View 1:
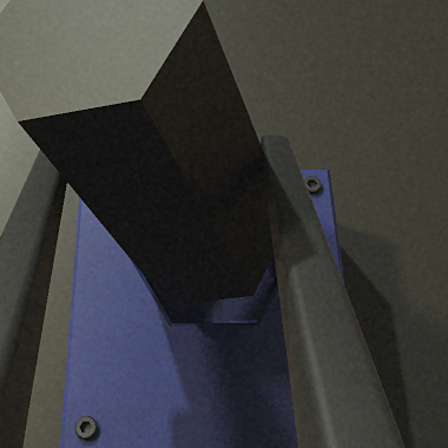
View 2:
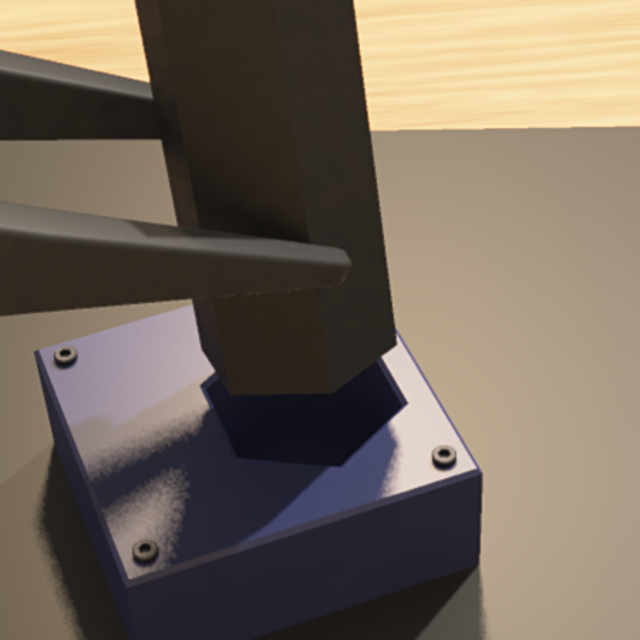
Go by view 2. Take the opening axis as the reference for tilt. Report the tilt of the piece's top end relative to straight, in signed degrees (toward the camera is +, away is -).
-15.2°
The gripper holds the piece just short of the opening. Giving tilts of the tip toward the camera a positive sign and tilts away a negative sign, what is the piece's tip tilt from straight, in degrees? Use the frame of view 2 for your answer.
+15.2°
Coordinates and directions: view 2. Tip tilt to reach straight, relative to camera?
15.2° away from the camera.
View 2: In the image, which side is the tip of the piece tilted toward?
Right
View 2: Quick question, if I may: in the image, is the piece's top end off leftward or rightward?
It is off 4.3° leftward.
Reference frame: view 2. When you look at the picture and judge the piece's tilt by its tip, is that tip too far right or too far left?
The tip is too far right.
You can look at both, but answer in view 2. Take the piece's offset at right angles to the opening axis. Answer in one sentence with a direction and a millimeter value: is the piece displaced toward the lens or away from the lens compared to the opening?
It is displaced 1 mm away from the lens.
